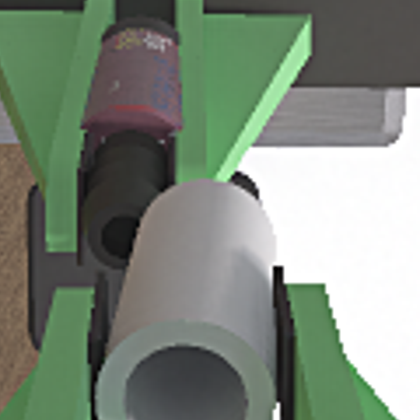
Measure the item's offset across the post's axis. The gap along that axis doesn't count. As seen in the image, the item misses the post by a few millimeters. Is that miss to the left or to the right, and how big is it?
To the right, 9.2 mm

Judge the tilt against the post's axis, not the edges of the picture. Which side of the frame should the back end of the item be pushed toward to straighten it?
Right

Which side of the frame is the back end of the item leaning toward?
Left
